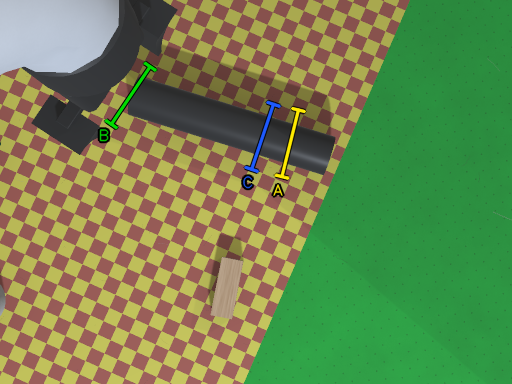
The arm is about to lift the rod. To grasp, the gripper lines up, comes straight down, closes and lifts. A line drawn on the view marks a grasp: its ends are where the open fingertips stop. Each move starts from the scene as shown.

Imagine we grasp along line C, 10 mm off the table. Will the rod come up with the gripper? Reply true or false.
true

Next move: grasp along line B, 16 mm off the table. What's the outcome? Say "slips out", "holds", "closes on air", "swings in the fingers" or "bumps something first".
slips out

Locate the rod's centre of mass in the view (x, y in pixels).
[231, 125]
